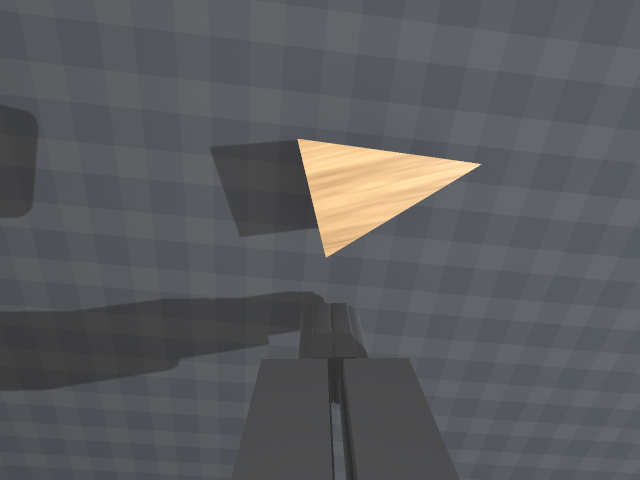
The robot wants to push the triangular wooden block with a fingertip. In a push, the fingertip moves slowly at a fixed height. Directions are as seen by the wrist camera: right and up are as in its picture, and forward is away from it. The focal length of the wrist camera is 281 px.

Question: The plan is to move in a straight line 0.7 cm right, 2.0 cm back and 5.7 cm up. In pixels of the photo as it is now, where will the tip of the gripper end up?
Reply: (349, 199)

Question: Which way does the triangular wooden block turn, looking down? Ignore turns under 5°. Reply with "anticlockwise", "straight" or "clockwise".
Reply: clockwise
